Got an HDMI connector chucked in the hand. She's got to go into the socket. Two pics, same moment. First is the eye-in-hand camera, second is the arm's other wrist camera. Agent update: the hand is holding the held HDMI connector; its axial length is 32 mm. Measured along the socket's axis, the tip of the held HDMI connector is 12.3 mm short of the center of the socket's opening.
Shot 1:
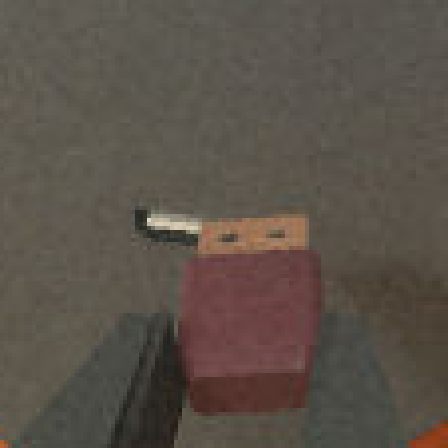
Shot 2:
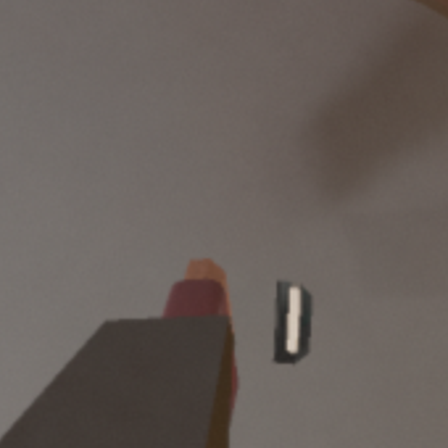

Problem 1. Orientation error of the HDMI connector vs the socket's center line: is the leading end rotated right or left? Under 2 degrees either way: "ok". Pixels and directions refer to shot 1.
Left
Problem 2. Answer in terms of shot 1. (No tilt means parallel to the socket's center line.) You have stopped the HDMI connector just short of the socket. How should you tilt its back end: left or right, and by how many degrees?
Left, 6°
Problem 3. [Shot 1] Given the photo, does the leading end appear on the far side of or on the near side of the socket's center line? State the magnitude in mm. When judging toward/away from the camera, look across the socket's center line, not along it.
11.6 mm to the near side
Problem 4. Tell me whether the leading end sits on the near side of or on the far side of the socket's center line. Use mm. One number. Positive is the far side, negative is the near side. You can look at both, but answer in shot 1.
-11.6
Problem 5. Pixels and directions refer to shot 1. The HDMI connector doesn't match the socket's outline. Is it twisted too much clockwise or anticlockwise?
anticlockwise
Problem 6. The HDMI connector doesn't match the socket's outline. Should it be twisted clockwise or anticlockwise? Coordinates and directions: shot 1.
clockwise
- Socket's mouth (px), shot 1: [184, 230]
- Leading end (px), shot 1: [254, 231]
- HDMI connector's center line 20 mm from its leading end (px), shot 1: [252, 327]
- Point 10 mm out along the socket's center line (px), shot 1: [173, 271]
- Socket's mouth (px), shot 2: [293, 323]
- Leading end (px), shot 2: [213, 304]
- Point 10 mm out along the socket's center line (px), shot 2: [286, 364]
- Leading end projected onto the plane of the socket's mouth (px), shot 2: [225, 254]
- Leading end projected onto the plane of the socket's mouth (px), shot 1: [265, 179]
